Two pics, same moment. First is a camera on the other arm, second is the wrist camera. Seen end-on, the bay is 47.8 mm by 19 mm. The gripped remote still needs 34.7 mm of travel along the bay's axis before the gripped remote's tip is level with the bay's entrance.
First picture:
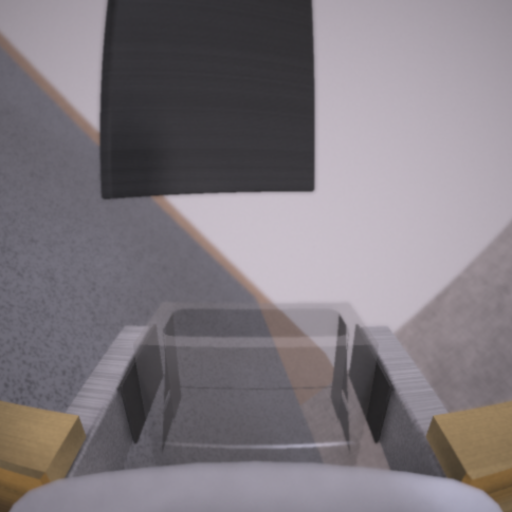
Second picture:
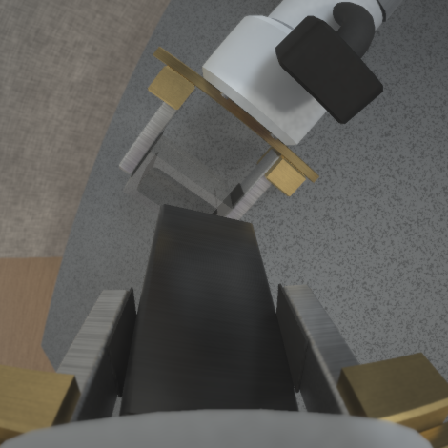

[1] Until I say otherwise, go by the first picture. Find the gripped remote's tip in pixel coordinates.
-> (208, 192)
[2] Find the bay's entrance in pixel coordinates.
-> (256, 321)
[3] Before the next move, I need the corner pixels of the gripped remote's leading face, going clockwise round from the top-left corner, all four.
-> (102, 196), (283, 189), (319, 192), (100, 200)
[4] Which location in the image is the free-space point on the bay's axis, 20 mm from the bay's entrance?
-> (256, 248)
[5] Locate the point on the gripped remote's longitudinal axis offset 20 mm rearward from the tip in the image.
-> (208, 101)
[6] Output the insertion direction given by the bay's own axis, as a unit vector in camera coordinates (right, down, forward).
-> [0.00, 0.97, 0.25]
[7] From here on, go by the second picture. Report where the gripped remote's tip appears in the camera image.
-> (204, 228)
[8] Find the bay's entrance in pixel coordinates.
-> (178, 200)
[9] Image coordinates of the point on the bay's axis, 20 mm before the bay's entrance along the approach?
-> (175, 217)
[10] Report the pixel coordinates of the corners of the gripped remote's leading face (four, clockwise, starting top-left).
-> (160, 202), (254, 223), (243, 251), (154, 232)
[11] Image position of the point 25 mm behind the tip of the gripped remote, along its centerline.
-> (205, 259)
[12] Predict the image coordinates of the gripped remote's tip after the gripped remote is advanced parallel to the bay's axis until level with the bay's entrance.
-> (203, 196)
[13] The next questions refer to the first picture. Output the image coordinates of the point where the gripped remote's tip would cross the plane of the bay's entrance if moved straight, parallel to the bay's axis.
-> (213, 339)
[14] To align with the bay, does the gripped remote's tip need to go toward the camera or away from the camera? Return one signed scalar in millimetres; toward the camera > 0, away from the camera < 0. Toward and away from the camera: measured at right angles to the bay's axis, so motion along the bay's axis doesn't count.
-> -10.1
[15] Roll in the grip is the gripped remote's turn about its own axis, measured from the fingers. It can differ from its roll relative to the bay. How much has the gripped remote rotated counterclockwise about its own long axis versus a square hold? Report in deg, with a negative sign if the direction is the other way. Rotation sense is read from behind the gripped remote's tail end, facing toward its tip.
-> -16
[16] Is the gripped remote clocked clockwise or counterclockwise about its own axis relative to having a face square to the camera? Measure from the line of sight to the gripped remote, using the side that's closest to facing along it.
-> Counterclockwise
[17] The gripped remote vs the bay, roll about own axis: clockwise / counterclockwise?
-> Counterclockwise
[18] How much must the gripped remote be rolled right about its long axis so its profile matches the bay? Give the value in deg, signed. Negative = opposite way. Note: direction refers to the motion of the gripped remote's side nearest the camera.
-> -24
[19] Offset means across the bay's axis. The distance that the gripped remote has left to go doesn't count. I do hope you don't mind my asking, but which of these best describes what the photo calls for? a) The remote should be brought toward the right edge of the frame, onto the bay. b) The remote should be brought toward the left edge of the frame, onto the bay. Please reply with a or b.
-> a
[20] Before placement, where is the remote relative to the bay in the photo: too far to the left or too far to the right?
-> It's too far to the left.
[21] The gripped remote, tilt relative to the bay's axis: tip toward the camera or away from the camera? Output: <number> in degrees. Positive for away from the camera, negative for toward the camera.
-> 0
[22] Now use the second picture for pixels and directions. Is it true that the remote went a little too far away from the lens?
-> No
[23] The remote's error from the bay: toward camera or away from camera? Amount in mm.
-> Toward camera, 3.2 mm.
